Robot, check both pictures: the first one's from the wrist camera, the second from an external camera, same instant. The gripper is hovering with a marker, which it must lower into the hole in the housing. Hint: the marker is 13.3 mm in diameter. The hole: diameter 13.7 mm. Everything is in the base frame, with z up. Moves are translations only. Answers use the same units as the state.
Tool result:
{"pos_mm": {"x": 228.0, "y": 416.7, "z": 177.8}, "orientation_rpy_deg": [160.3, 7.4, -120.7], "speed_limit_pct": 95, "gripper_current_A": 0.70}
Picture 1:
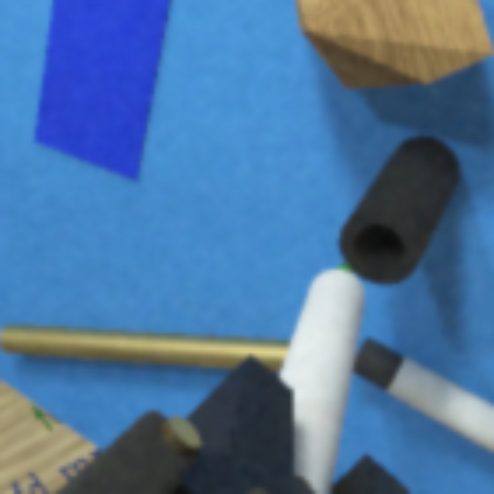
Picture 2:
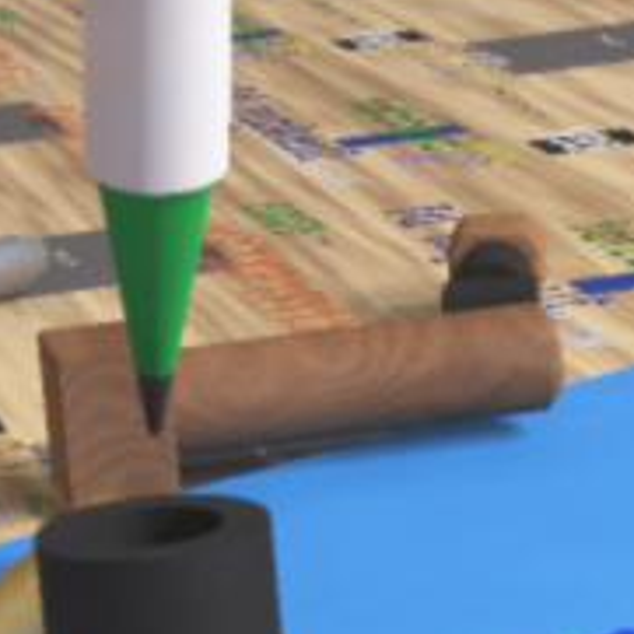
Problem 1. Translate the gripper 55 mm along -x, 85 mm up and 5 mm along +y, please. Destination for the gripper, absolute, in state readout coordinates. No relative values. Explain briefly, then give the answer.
Now at {"x": 228.0, "y": 416.7, "z": 177.8}
Move by {"x": -55.0, "y": 5.0, "z": 85.0}
x: 228.0 - 55.0 = 173.0
y: 416.7 + 5.0 = 421.7
z: 177.8 + 85.0 = 262.8
Final answer: {"x": 173.0, "y": 421.7, "z": 262.8}
